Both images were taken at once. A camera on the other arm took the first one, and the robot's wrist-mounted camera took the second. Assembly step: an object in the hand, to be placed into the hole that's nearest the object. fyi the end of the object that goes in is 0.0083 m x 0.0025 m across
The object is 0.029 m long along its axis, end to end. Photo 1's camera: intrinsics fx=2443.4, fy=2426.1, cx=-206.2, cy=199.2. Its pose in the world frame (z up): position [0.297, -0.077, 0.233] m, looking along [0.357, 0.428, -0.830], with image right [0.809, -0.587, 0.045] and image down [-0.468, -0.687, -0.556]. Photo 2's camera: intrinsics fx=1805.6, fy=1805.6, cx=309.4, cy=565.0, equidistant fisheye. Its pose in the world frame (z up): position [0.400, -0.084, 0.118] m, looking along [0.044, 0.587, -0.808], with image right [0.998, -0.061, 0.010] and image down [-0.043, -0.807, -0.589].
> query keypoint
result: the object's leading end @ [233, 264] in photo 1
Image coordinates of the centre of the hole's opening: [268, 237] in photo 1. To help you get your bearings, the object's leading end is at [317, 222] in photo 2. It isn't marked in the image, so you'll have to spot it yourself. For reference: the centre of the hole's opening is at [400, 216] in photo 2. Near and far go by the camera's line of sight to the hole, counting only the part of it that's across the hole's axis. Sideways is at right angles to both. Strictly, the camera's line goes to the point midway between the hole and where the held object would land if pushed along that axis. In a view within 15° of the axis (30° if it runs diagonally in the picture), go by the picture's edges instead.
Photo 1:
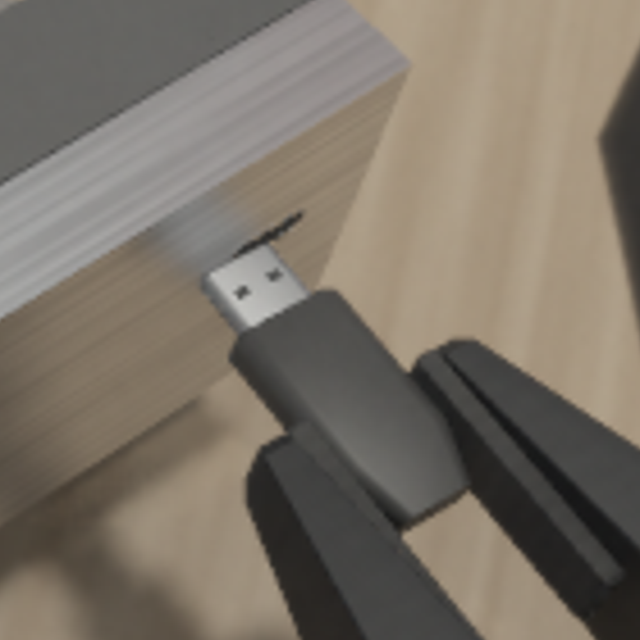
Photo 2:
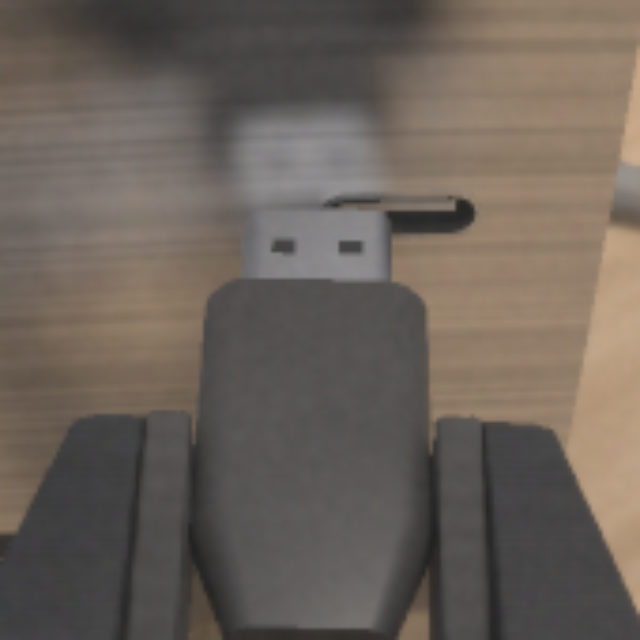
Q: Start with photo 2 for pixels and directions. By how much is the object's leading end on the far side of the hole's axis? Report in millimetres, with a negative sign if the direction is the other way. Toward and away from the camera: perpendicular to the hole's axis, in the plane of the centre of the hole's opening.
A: -0.7
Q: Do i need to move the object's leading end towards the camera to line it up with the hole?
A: No
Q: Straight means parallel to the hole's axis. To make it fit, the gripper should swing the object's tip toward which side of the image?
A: Left
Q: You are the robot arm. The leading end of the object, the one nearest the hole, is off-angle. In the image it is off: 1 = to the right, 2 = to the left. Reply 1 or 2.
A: 1
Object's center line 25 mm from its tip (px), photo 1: [407, 476]
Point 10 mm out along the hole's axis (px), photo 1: [342, 313]
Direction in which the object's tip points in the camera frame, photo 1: [-0.52, -0.73, 0.45]
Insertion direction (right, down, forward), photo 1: [-0.59, -0.69, 0.43]
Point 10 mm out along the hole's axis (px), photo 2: [417, 343]
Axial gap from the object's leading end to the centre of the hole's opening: 0.5 mm
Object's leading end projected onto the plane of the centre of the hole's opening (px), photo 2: [317, 216]
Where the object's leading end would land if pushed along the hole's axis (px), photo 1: [230, 260]
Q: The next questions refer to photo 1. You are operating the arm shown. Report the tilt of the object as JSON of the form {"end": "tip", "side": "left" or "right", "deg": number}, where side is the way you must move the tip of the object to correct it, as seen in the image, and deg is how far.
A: {"end": "tip", "side": "left", "deg": 4}
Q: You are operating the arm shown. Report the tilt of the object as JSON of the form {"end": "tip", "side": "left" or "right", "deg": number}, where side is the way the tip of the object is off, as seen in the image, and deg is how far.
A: {"end": "tip", "side": "right", "deg": 4}
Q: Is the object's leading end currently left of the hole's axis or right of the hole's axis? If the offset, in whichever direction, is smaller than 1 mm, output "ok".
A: Left
